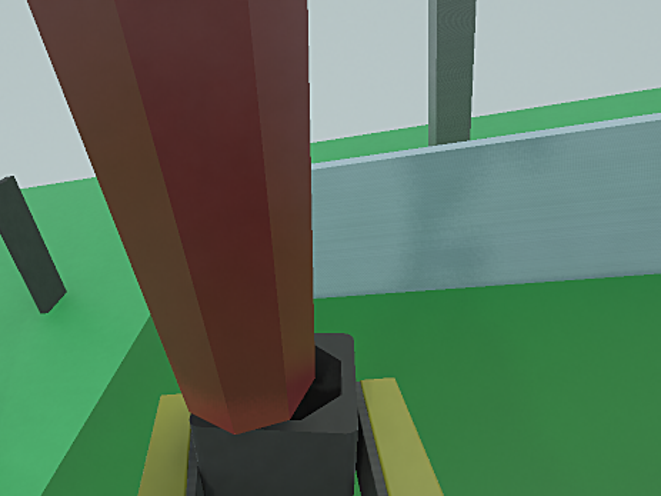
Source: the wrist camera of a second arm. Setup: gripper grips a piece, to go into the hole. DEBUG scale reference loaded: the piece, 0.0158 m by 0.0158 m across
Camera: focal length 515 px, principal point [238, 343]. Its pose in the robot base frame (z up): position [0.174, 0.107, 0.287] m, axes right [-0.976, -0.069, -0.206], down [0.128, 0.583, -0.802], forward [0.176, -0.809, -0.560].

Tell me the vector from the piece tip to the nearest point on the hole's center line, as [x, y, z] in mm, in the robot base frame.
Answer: [-3.7, -3.6, -0.5]
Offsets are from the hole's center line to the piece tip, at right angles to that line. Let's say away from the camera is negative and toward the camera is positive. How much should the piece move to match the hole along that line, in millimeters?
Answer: -3.3 mm
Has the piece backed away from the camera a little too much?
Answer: No
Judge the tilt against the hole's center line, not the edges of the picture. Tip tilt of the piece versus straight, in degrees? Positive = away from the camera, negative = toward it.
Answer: +16.3°
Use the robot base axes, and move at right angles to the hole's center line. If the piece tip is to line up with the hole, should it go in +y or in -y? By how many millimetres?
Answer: -y, 3.6 mm
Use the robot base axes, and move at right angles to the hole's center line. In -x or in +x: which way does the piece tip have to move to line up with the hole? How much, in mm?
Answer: -x, 3.7 mm
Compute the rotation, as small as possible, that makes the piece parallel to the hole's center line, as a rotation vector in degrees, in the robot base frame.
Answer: [16, -1, 2]
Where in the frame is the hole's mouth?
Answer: [277, 375]
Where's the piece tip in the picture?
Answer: [246, 377]
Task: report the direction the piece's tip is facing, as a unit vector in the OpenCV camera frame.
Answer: [0.13, 0.61, 0.78]
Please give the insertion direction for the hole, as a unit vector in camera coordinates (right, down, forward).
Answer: [0.09, 0.81, 0.58]
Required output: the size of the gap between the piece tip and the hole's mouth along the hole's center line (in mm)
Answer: 2.6 mm
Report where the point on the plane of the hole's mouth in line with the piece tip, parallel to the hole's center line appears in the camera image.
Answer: [248, 393]
